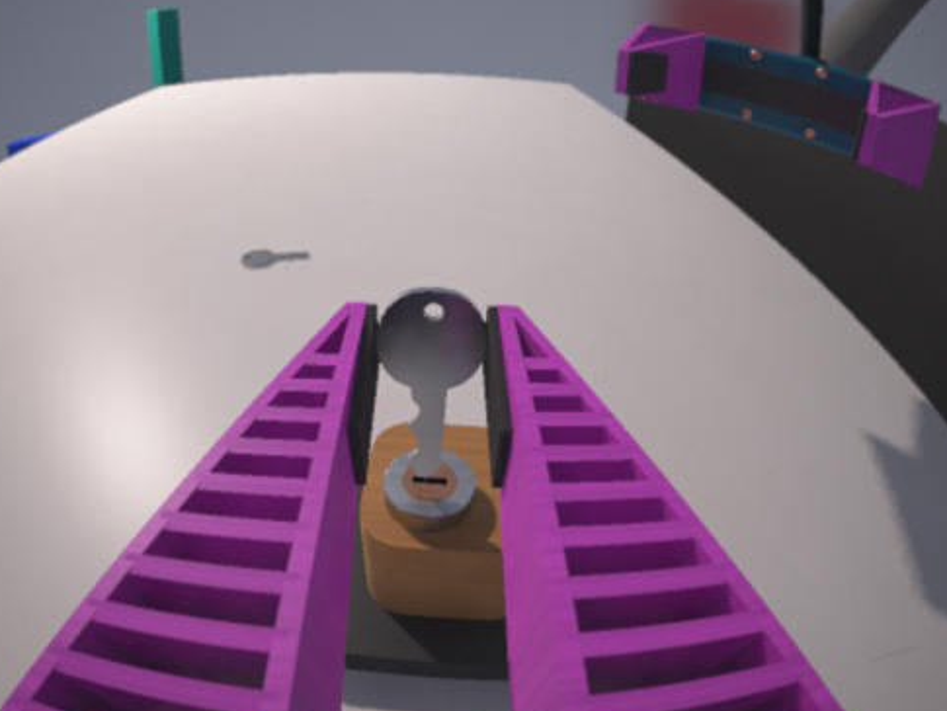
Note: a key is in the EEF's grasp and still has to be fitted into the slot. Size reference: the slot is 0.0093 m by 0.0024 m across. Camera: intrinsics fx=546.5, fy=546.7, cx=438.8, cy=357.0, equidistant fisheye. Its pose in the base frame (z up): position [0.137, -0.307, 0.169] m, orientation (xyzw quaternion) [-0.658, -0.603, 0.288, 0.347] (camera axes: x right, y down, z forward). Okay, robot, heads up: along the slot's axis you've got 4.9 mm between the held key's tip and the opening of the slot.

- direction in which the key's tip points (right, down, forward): [-0.07, 0.89, 0.45]
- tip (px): (422, 474)
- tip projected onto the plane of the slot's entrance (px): (421, 486)
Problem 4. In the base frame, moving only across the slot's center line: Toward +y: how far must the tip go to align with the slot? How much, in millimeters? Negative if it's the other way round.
2.3
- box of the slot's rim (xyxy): [411, 475, 447, 485]
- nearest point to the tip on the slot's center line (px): (430, 468)
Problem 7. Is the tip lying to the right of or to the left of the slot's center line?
left
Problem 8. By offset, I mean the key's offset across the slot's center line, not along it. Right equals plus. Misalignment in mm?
-2.0 mm
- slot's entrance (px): (429, 480)
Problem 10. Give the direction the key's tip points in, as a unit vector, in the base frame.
[0.17, -0.05, -0.98]
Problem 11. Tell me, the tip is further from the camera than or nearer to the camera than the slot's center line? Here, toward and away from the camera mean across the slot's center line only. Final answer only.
nearer
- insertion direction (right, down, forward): [-0.04, 0.80, 0.59]
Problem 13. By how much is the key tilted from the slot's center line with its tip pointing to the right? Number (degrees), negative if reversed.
-1.7
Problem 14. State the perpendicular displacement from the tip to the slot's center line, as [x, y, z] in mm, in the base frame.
[-2.0, 2.3, 0.0]
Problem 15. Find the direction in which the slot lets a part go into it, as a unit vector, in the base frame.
[0.00, 0.00, -1.00]
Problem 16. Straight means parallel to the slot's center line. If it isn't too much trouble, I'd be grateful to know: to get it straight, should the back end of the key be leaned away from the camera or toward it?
Toward
